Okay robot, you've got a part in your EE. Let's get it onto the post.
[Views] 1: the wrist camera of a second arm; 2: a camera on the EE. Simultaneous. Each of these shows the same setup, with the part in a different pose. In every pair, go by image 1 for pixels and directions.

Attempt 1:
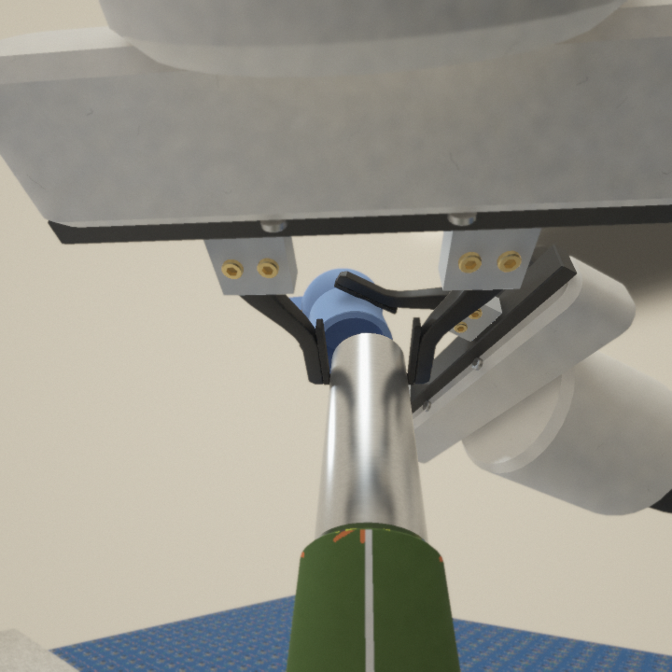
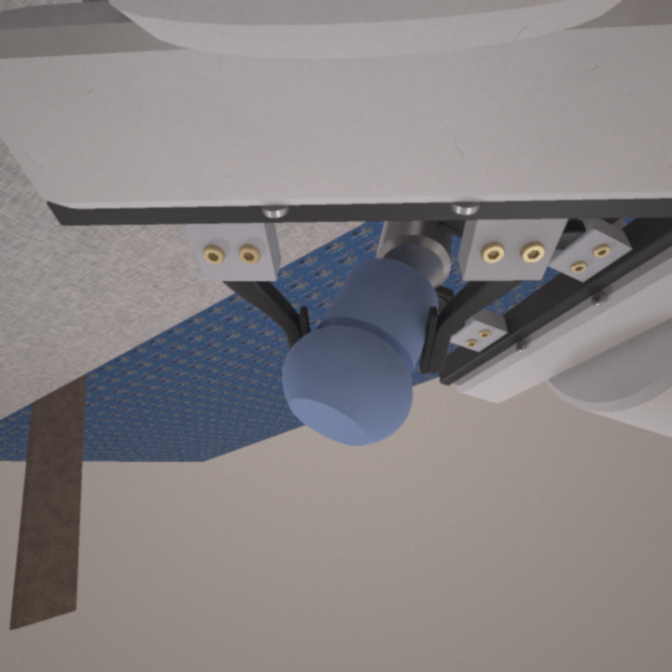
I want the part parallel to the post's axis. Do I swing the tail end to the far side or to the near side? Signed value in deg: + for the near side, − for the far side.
9

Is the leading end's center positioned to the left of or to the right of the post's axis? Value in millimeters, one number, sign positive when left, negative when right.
5

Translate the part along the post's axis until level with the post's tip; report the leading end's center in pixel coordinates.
(351, 364)

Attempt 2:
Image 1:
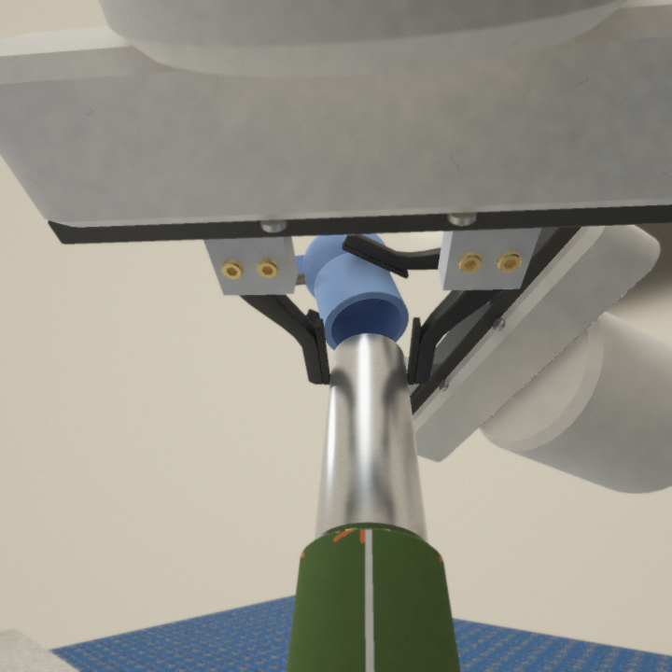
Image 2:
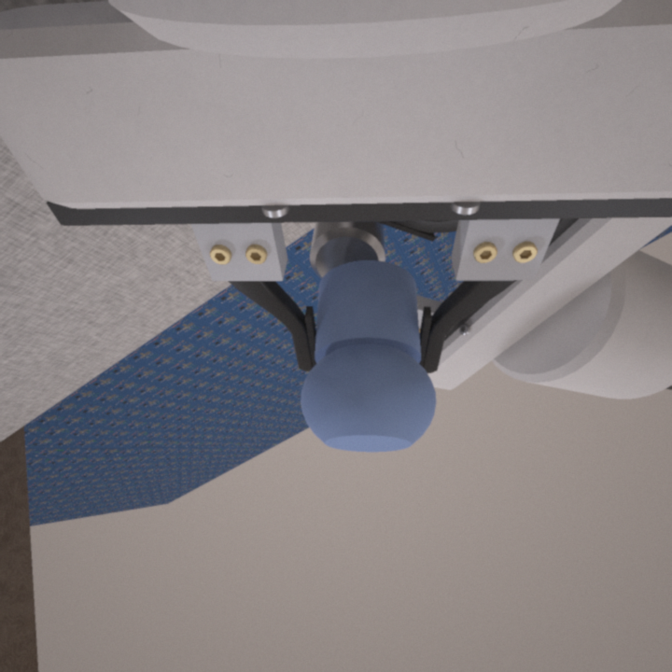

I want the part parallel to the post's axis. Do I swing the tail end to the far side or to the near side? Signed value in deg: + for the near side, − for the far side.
-8

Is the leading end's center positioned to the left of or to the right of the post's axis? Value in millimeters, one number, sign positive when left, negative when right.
0

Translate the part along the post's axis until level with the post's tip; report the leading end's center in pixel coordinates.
(367, 341)

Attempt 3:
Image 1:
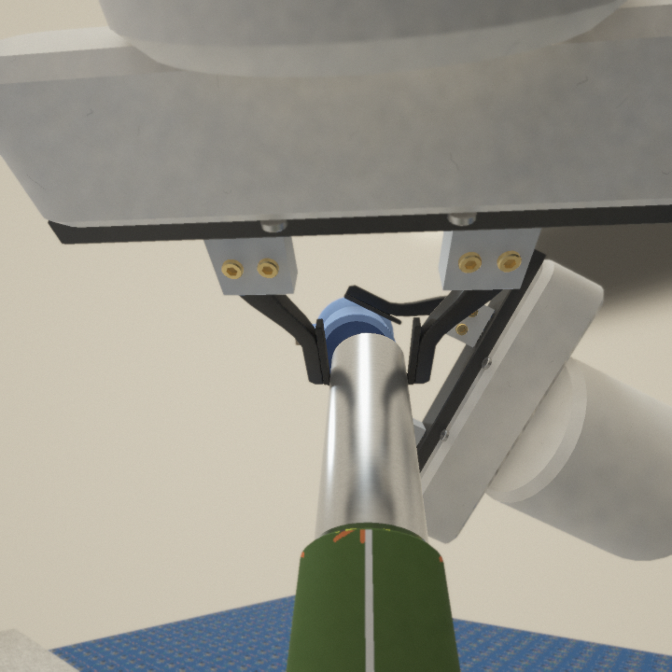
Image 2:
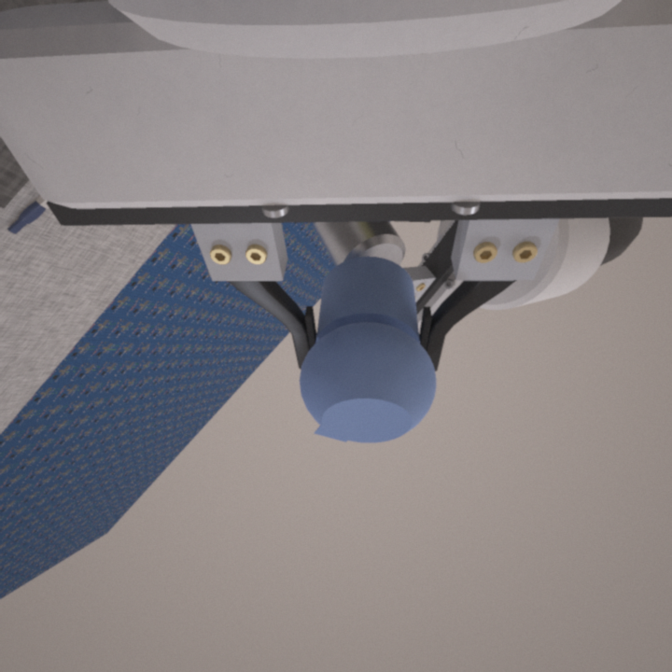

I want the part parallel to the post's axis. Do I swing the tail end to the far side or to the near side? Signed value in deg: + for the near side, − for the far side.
26

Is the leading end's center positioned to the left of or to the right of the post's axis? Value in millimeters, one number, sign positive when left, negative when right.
4

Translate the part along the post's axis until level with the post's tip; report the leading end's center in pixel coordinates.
(356, 370)

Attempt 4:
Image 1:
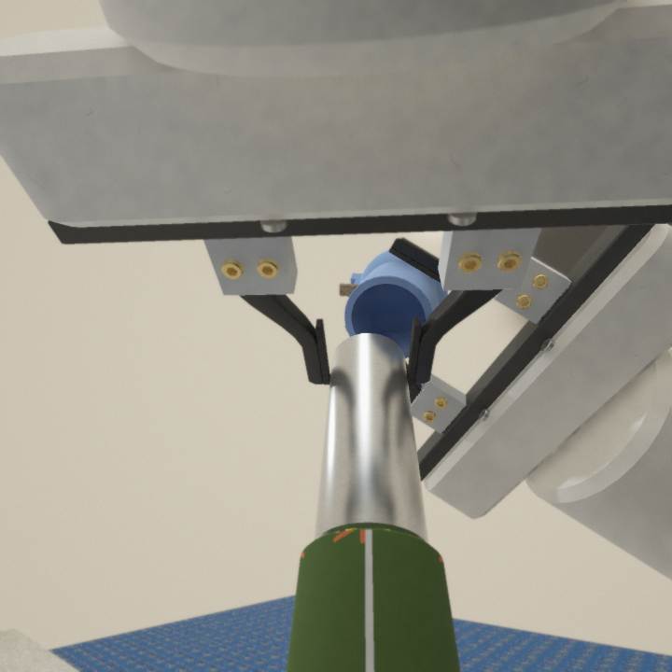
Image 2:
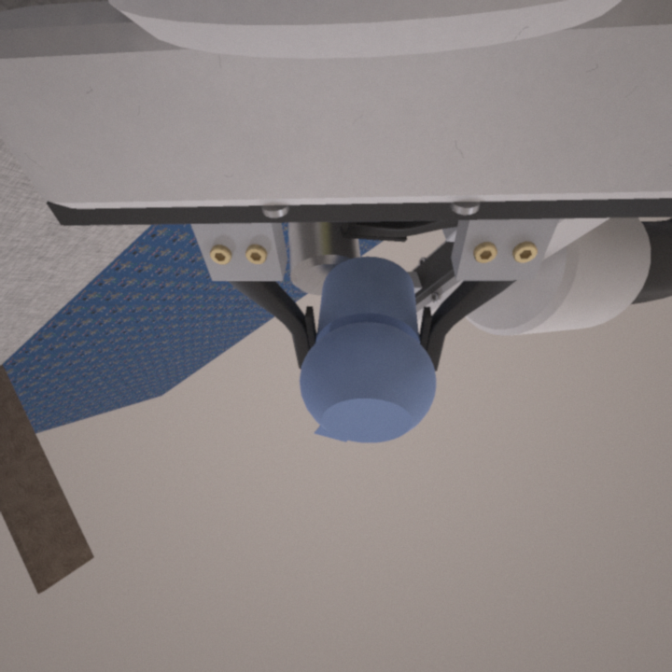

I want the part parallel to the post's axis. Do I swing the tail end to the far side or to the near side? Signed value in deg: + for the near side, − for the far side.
16

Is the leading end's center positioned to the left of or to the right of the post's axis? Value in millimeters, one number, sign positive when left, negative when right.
-7

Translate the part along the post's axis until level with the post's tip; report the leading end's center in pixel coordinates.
(388, 331)

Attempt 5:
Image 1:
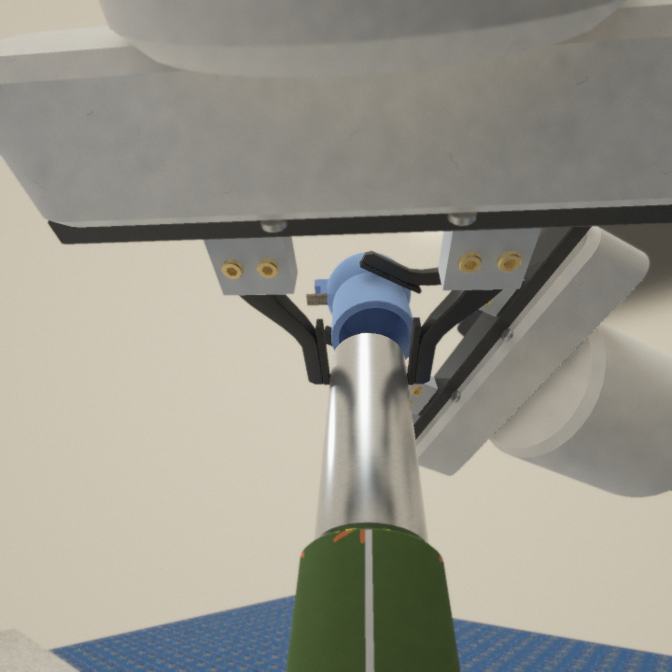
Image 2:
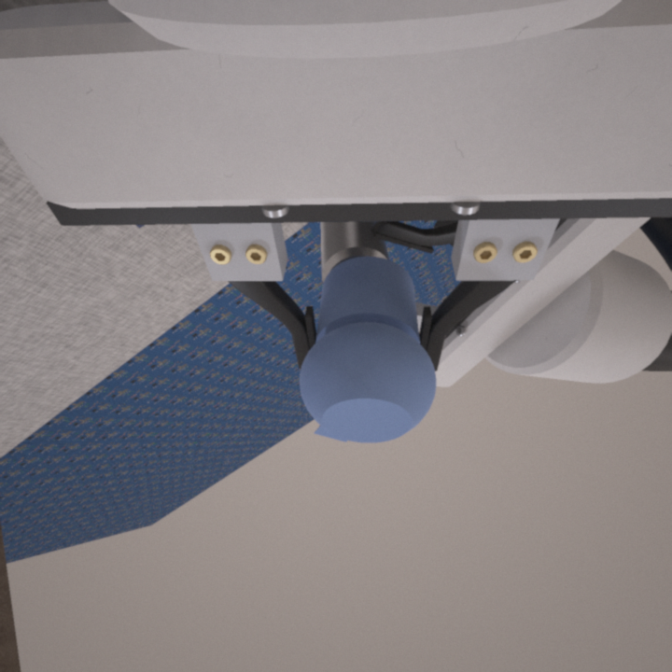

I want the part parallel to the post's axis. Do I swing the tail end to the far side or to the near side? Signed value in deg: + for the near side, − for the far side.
5

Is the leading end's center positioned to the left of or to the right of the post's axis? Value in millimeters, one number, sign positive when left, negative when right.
-2

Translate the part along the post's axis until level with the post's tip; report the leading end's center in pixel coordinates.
(374, 353)

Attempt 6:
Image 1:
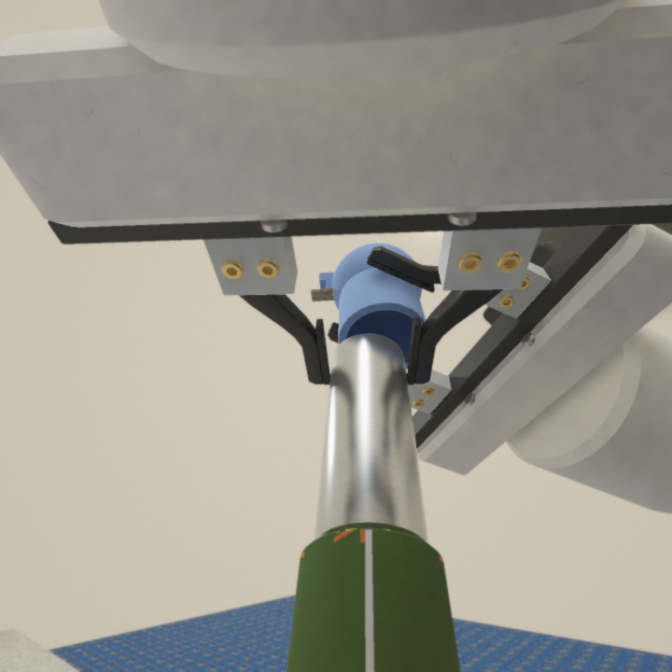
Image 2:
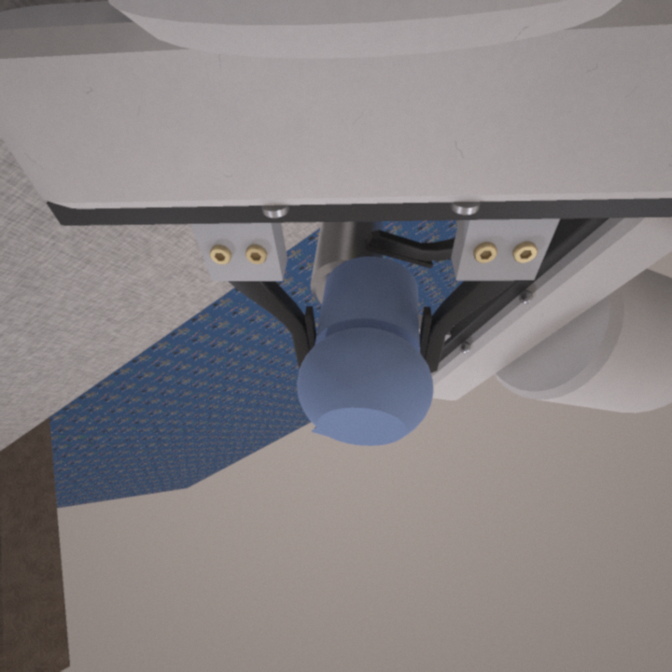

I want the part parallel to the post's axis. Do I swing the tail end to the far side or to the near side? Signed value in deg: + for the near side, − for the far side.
0

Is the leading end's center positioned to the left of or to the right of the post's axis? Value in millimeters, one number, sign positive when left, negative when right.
-5

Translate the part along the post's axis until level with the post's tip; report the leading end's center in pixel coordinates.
(383, 343)
